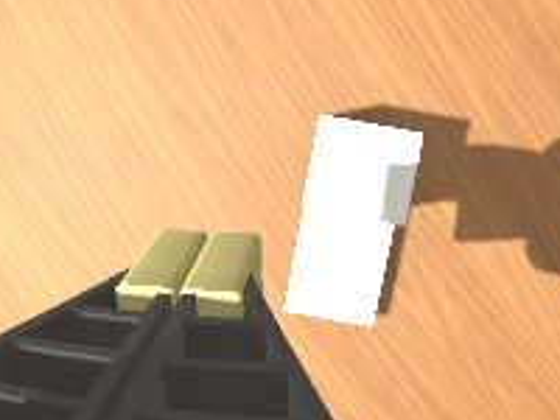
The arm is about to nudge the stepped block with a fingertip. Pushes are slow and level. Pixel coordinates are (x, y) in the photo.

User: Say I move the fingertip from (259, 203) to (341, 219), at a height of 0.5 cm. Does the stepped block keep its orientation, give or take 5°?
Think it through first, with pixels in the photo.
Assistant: In the photo, it goes mostly right.
The center of mass is at (353, 197). Projected to the push's height, it's at (352, 193).
The push's line passes below the center of mass.
Pushing right, below the center of mass, turns it counterclockwise.
Answer: No
